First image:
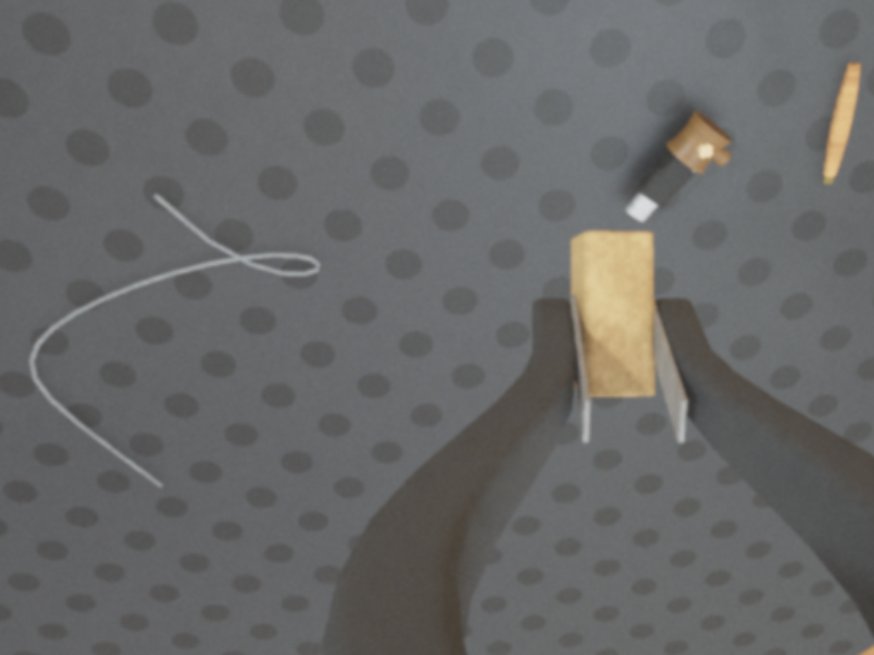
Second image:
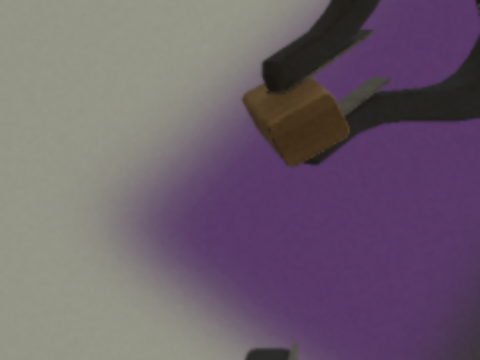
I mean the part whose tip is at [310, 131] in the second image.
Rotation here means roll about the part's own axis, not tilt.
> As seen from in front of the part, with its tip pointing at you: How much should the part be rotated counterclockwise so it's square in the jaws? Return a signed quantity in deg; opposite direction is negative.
-5

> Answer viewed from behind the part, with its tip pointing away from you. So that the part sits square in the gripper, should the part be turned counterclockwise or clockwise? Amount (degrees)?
counterclockwise, 5°

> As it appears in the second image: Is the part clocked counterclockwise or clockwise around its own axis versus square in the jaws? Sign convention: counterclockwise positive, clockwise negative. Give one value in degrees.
5
